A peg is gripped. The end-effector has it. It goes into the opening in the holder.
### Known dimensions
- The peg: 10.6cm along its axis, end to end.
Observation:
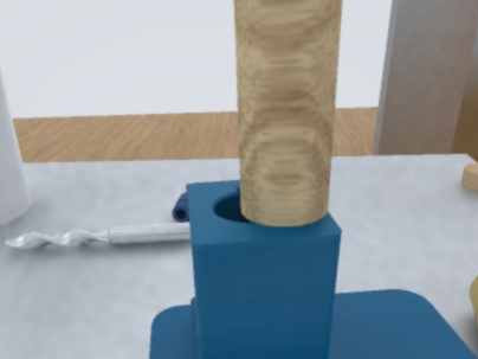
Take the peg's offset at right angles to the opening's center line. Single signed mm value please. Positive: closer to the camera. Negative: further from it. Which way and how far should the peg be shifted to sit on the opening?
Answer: -5.3

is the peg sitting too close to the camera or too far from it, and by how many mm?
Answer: too close to the camera, 5.3 mm

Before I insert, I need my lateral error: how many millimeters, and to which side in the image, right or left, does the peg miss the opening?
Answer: 8.4 mm, right

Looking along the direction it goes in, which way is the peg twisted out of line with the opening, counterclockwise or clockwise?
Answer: It's twisted 12° clockwise out of line.

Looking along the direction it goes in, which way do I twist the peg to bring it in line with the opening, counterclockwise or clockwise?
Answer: Twist it 12° counterclockwise.

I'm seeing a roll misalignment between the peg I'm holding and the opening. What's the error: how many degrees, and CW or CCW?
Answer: 12° CW
